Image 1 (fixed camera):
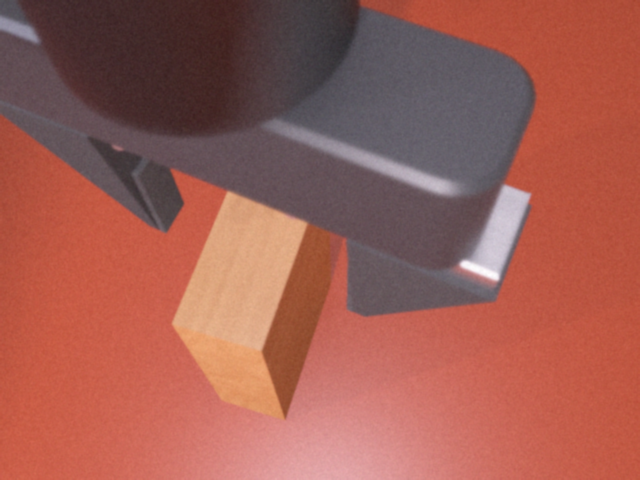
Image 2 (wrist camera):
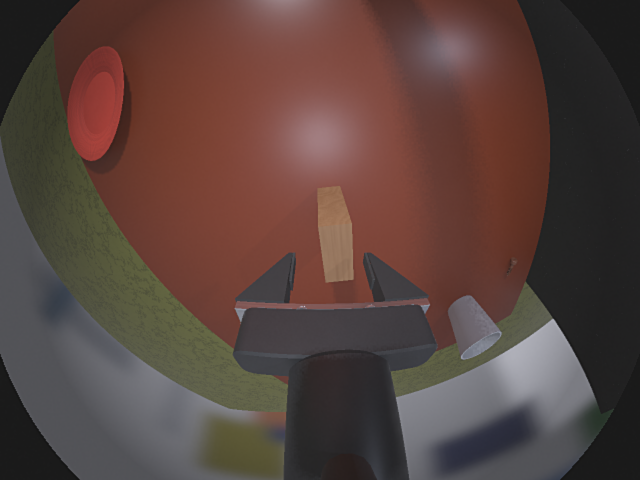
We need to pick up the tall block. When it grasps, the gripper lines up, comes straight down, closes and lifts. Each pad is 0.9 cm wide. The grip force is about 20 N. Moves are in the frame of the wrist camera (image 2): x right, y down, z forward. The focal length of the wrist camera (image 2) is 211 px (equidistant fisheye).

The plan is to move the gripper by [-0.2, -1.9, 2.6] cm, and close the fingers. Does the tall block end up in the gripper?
Yes
